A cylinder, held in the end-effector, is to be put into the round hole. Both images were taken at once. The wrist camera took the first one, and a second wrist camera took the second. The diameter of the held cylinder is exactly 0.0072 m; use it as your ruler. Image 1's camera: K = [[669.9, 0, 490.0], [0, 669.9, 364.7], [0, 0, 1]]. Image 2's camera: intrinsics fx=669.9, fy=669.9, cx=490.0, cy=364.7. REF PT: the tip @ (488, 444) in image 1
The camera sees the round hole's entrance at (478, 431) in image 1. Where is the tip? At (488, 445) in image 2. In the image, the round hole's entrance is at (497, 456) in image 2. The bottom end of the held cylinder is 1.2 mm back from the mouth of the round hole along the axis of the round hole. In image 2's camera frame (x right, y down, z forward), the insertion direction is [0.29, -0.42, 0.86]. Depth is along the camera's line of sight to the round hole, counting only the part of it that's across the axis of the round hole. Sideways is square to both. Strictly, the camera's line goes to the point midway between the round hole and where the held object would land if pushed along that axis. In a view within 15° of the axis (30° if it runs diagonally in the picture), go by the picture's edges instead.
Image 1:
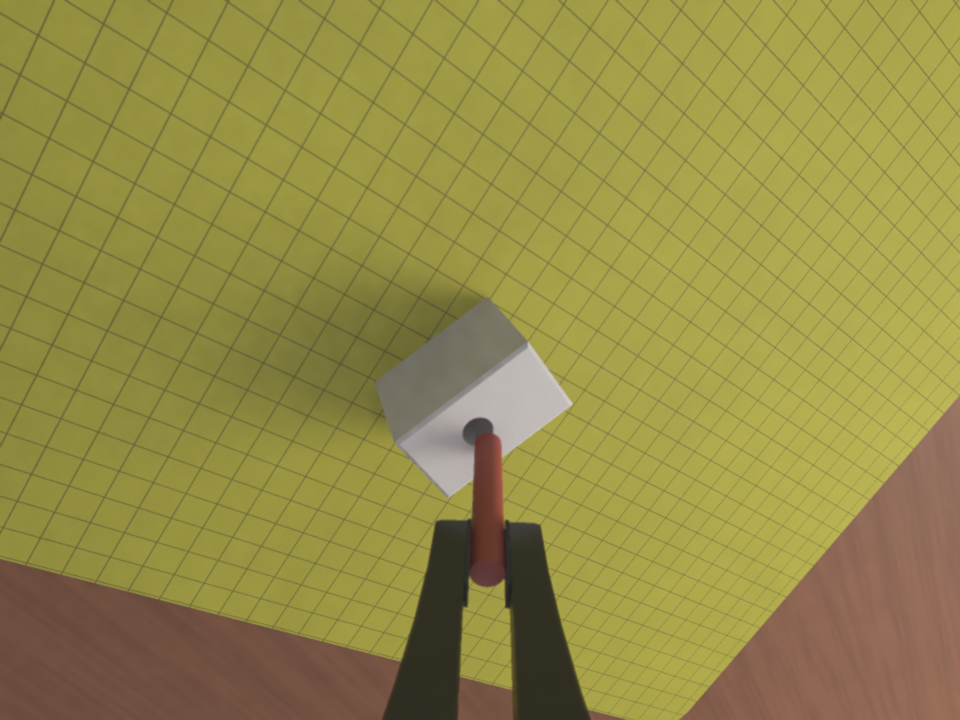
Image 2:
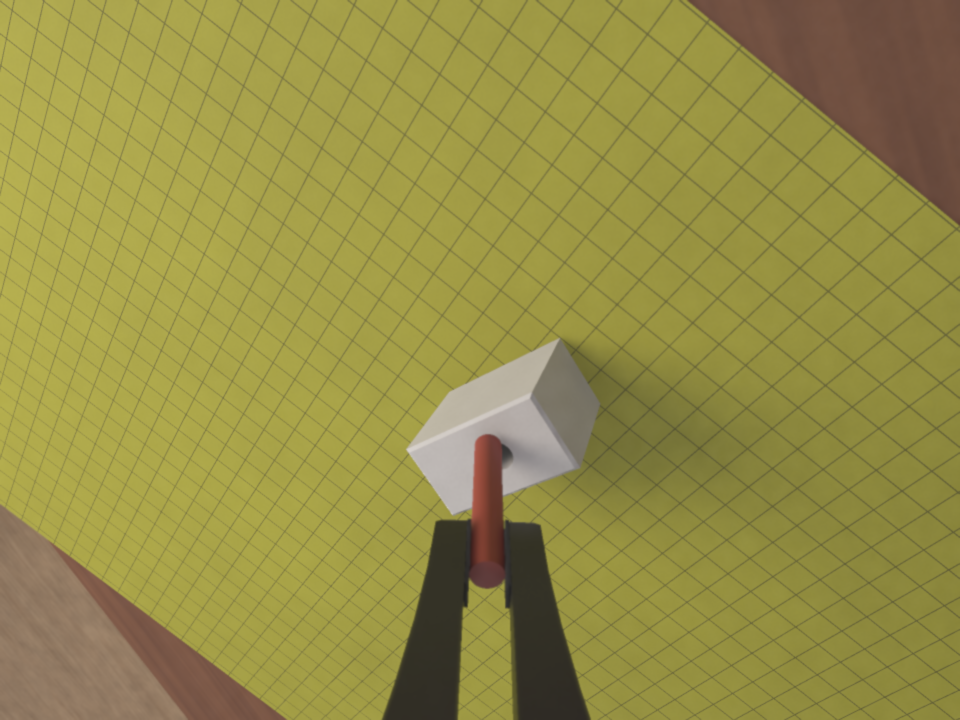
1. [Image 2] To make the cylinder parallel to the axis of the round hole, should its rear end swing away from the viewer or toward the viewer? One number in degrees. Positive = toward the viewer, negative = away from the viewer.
-7
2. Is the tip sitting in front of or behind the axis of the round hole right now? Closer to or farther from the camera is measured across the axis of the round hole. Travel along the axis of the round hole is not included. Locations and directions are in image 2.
in front
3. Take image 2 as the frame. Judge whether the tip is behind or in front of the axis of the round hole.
in front
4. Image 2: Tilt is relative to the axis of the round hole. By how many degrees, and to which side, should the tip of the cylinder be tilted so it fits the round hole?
15° to the right
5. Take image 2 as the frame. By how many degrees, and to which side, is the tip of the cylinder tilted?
15° to the left
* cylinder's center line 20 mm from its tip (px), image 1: (487, 489)
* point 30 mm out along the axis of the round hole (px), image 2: (461, 526)
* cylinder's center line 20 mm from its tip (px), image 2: (487, 490)
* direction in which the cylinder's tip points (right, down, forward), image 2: [0.00, -0.43, 0.90]
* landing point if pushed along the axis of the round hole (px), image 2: (489, 443)
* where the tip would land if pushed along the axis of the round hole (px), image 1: (486, 442)
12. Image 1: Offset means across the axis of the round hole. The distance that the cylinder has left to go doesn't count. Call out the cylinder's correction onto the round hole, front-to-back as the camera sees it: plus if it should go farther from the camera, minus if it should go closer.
-4.3 mm
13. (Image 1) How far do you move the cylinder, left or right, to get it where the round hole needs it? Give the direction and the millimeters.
0.7 mm left
